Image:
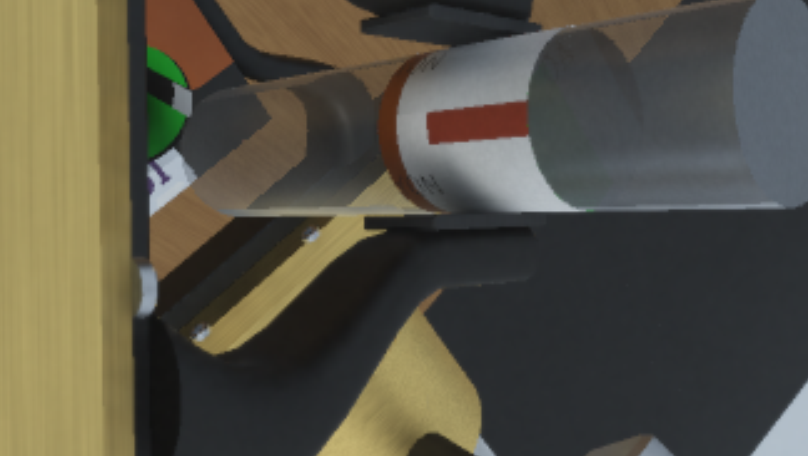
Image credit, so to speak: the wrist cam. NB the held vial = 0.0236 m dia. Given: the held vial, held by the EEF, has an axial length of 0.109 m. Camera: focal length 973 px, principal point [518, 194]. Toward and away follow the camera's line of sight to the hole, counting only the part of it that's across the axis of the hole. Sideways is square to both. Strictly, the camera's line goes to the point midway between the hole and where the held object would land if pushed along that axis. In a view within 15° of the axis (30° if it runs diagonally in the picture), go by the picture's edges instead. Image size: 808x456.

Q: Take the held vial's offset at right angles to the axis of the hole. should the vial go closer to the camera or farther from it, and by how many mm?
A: closer to the camera, 7 mm

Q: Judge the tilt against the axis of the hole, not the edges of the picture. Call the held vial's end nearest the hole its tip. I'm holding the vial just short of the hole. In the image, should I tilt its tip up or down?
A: Up

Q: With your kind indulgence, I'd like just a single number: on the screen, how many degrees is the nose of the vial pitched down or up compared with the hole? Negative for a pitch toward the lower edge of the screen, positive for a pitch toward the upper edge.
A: -19°

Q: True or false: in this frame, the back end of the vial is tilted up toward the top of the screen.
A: True
